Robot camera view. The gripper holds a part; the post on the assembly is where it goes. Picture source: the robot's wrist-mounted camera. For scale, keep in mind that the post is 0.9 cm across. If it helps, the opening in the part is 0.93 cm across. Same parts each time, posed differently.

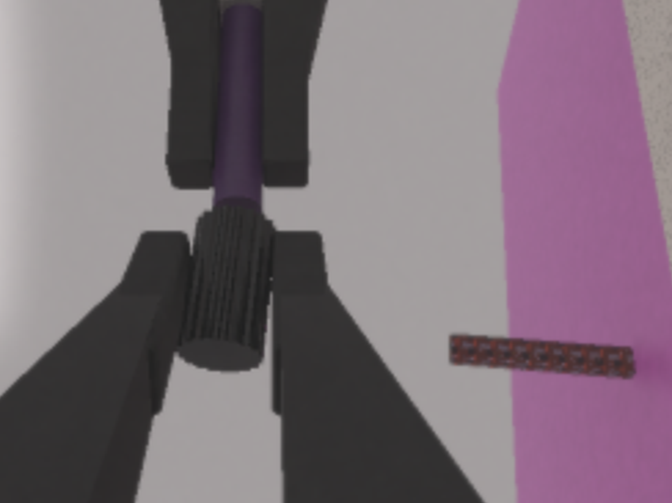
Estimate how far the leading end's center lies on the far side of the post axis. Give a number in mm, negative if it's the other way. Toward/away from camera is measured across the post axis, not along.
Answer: -2.1

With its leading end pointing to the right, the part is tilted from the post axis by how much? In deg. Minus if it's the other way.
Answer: 5.1

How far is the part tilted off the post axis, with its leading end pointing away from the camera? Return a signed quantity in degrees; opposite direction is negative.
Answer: -0.5

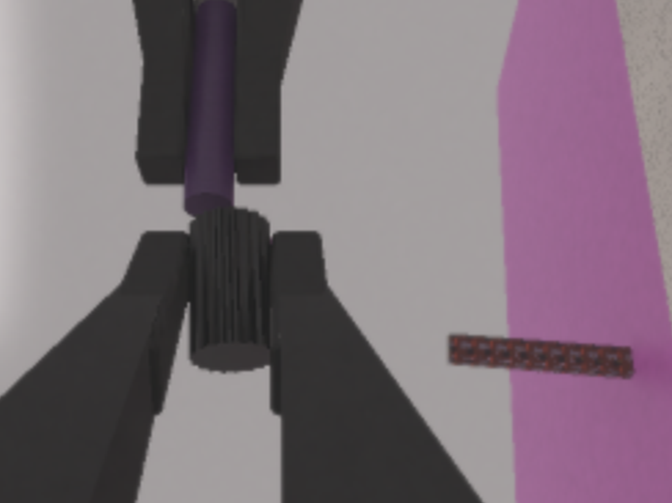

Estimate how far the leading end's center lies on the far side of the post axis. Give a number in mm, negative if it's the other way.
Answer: -0.7

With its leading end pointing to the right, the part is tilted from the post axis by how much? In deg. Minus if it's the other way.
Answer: -3.3

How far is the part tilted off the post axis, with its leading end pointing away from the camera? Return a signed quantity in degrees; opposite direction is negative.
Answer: -1.6

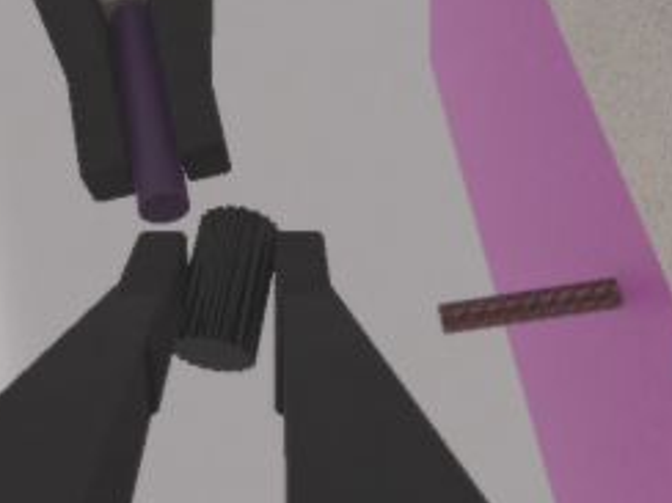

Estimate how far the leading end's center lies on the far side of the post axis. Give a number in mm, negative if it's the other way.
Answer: 3.3

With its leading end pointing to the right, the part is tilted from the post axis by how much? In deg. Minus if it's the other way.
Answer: 21.5

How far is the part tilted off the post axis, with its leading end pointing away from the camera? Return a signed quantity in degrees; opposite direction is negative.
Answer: -1.1

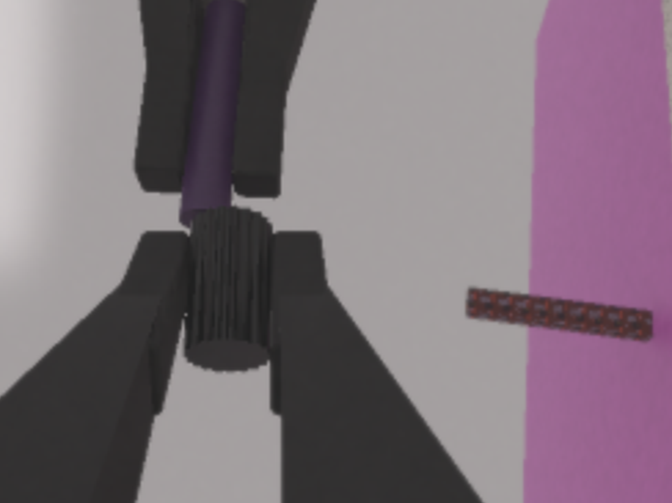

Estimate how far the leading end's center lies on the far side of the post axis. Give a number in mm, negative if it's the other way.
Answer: -1.1

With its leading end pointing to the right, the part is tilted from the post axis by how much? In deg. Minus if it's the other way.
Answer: -2.9

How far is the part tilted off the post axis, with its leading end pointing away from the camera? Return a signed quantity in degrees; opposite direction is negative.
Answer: 4.7

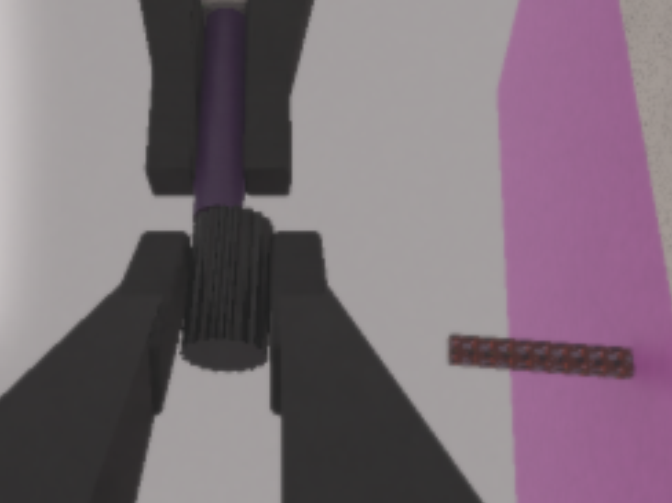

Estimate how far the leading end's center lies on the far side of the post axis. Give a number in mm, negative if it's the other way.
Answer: -0.6

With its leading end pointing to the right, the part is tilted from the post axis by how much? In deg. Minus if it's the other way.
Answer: 2.1

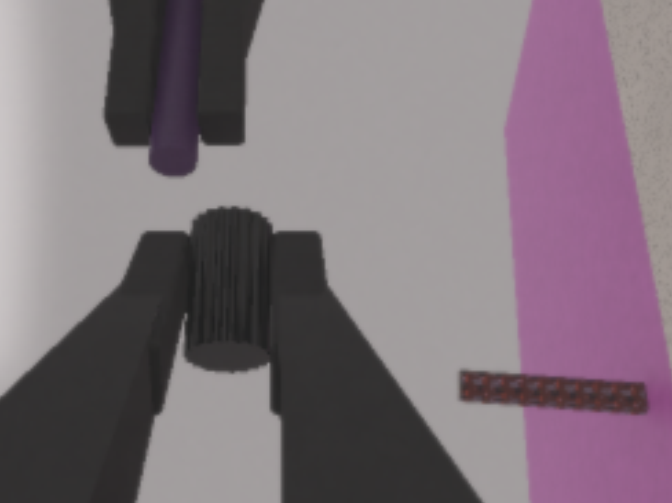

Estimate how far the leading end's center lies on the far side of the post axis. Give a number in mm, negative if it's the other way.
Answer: -1.2

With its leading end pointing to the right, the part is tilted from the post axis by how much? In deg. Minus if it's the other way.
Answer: -0.5

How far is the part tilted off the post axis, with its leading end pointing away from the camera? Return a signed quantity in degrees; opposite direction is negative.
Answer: -4.1

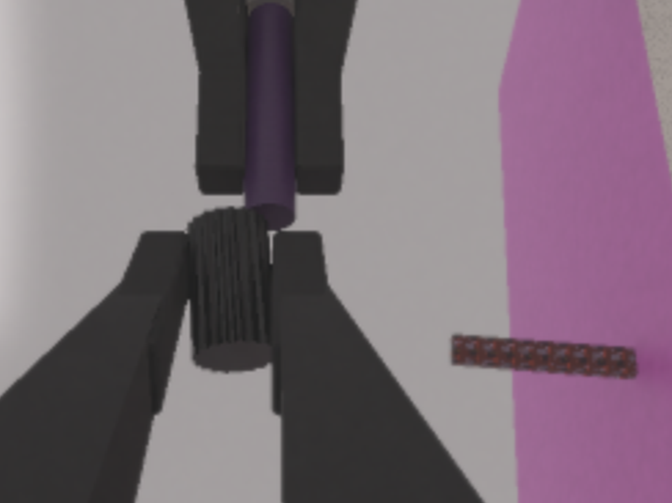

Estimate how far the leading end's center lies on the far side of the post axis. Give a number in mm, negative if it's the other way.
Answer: 2.1

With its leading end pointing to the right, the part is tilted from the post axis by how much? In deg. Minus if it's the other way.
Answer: -5.0

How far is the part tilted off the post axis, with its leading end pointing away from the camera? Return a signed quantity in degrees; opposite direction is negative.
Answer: -1.5

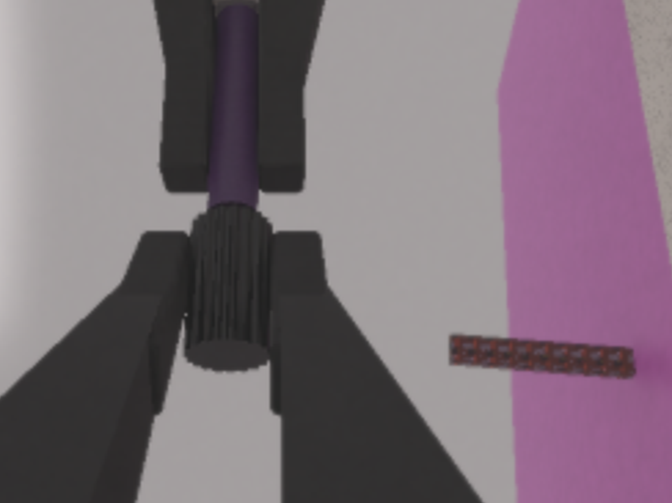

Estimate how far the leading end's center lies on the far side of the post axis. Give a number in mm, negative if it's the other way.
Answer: 0.0

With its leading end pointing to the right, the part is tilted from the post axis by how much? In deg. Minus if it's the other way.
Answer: 0.0

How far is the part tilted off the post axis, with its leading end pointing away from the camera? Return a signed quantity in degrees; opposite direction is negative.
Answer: 0.0
